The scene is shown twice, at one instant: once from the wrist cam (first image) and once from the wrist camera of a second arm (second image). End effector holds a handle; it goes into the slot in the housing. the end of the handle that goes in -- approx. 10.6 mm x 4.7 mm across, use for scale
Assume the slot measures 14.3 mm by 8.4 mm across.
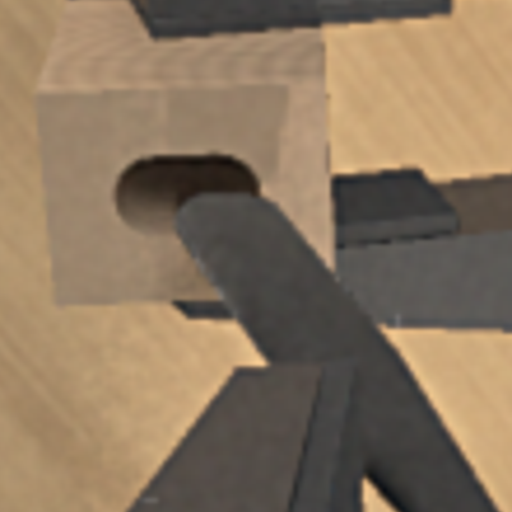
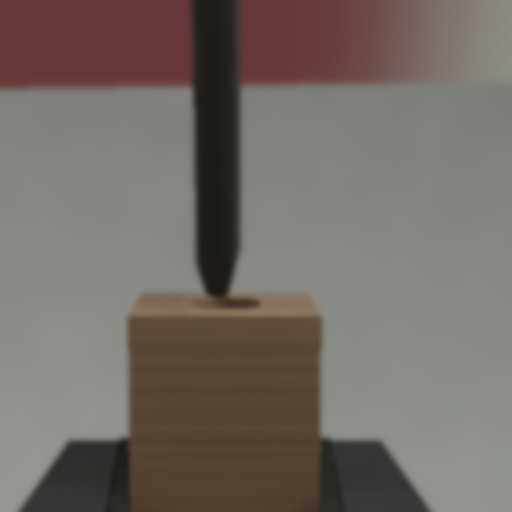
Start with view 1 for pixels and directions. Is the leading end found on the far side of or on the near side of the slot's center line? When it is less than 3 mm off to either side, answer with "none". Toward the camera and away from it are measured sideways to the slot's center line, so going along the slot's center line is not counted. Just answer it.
none
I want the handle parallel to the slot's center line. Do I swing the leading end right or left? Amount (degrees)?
15.1° right
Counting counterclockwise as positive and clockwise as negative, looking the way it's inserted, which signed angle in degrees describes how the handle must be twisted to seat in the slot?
5.8°
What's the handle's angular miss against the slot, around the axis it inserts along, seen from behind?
5.8 degrees clockwise
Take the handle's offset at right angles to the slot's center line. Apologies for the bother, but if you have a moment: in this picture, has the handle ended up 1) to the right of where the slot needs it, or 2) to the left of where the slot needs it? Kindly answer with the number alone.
1
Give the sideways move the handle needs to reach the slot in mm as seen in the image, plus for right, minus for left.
-3.1 mm
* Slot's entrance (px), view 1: (188, 196)
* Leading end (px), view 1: (219, 208)
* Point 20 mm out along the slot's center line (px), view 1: (178, 267)
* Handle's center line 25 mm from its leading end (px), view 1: (286, 296)
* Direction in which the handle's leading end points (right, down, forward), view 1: [-0.37, -0.37, 0.86]
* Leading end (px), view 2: (218, 288)
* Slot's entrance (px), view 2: (224, 303)
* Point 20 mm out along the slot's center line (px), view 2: (224, 133)
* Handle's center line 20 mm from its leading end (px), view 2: (217, 119)
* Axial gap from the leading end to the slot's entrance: 2.1 mm
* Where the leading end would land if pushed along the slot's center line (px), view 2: (218, 305)
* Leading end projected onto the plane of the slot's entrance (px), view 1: (219, 201)
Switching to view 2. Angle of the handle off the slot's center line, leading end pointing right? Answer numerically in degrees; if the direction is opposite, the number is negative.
0.4
